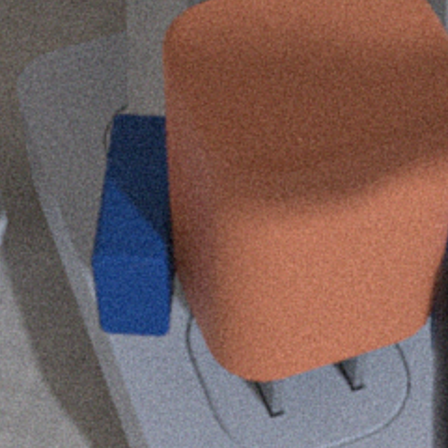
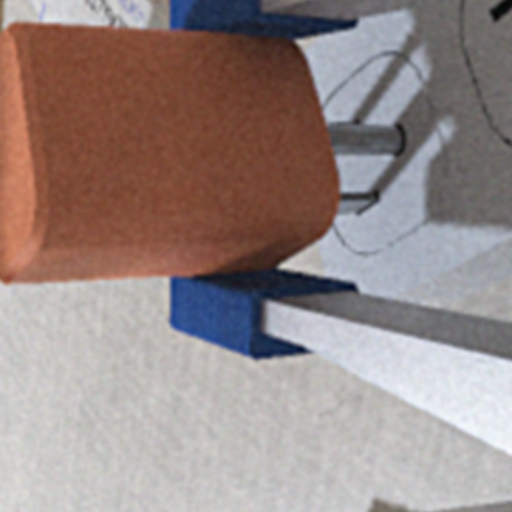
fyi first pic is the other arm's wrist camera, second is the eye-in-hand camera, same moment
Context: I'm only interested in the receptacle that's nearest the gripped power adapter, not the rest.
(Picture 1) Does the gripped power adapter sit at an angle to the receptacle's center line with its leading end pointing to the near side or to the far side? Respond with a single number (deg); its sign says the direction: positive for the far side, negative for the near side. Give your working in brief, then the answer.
If it were straight, the gripped power adapter would be seen about 32° from end-on
It's seen about 32° from end-on
Its back end leans 32 - 32 = 0°
Final answer: 0
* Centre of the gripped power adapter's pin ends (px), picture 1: (296, 355)
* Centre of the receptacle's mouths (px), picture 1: (296, 355)
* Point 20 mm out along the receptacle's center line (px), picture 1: (301, 277)
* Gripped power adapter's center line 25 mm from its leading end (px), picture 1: (303, 255)
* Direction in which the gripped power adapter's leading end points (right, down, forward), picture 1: [0.04, 0.61, 0.79]
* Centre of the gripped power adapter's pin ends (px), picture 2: (373, 155)
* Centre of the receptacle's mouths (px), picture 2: (374, 154)
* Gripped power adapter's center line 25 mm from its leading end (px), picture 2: (244, 155)
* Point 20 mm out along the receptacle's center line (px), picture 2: (273, 154)
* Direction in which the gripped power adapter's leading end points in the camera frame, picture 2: [0.94, 0.00, 0.35]
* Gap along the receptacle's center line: 0.2 mm
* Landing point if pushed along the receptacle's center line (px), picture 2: (374, 155)
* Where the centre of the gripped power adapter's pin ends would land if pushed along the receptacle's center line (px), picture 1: (296, 355)
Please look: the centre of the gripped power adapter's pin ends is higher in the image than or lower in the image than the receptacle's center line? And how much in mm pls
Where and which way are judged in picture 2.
0.0 mm
